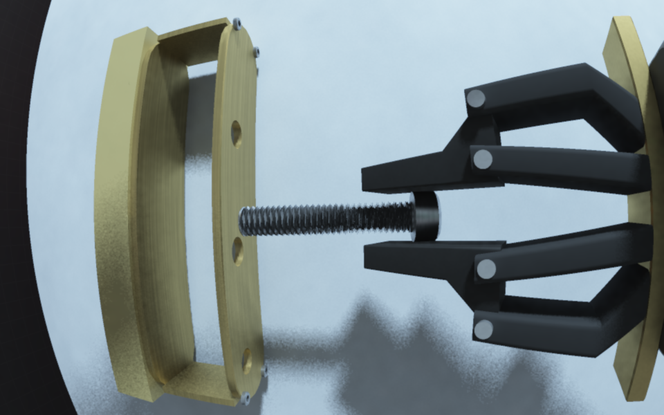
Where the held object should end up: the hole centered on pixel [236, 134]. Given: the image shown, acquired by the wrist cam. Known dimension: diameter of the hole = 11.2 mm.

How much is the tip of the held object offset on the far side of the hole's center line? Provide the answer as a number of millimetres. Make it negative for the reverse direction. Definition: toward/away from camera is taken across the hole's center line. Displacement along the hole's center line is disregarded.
-19
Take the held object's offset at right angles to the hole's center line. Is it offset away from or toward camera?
Toward
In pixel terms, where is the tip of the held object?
(242, 221)
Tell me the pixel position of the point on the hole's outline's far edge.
(241, 135)
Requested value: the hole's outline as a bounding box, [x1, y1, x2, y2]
[230, 120, 241, 148]
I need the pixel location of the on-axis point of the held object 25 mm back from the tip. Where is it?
(318, 219)
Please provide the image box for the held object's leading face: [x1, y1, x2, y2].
[237, 207, 248, 236]
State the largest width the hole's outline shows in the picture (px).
28
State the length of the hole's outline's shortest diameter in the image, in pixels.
11
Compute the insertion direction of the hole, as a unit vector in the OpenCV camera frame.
[-0.99, 0.03, 0.10]
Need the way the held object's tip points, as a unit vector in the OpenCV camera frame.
[-0.99, 0.03, 0.10]
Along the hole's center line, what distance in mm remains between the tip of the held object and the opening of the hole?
8 mm
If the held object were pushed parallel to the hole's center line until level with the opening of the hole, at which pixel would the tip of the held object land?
(220, 222)
